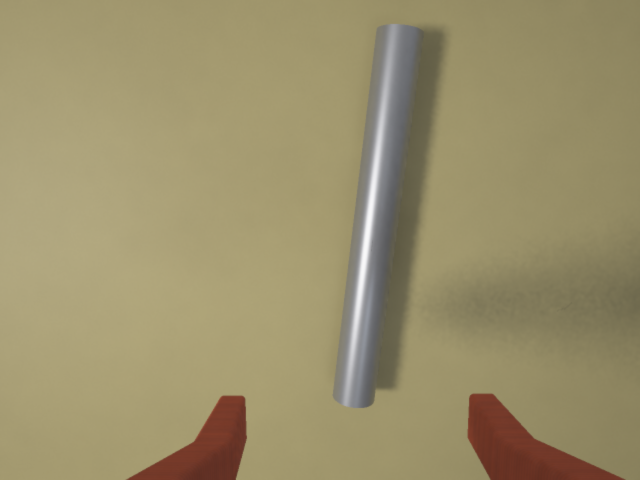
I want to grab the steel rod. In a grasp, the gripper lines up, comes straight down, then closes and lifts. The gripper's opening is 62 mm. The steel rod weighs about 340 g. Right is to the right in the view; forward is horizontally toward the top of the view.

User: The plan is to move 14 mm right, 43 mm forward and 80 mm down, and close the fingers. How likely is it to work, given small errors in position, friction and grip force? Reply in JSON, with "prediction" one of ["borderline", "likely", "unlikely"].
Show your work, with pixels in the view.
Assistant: Open fingertips: (304, 227) and (449, 226)
Their height above the table: 7 mm
Way in: clear.
The fingers overlap it by 11 mm from their tips.
Width at the pads: 19 mm
Once gripped, the pads press on it about 5° from head-on.
Weight: about 340 g
Center of mass: (375, 225), 1 mm horizontally from the middle of where it's gripped
The pads can hold that.
Answer: {"prediction": "likely"}
